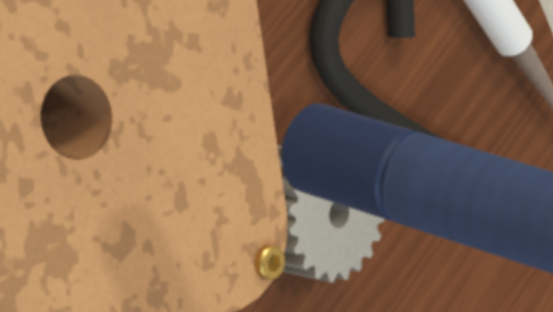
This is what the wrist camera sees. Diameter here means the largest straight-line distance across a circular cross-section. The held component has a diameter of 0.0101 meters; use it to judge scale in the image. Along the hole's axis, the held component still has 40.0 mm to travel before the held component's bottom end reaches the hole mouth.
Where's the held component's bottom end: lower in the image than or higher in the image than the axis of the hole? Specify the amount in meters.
0.0010 m higher

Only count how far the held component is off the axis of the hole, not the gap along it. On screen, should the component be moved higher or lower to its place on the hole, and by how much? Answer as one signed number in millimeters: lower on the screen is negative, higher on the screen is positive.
-1.0 mm

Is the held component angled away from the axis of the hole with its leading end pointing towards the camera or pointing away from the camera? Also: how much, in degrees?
8° towards

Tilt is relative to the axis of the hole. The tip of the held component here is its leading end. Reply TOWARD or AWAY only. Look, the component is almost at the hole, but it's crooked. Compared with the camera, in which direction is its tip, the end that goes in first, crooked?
TOWARD

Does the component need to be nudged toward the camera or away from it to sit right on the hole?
Away from it

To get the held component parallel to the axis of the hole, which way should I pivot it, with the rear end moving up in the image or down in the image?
Up

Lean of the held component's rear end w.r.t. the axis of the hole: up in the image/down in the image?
Down

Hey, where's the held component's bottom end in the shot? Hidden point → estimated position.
[304, 145]

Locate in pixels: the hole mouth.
[77, 117]

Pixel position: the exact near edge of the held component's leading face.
[282, 142]

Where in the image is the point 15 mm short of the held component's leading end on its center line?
[415, 180]

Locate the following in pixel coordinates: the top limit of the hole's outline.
[81, 75]

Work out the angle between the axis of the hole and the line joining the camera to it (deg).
38

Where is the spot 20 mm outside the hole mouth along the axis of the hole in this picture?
[186, 135]

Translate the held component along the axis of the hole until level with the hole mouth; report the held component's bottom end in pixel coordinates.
[71, 108]
